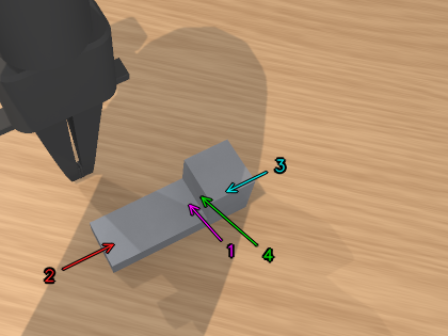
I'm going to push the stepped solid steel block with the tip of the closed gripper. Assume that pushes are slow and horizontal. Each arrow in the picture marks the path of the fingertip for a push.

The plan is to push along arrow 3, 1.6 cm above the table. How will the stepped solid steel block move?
It slides along with almost no turn.
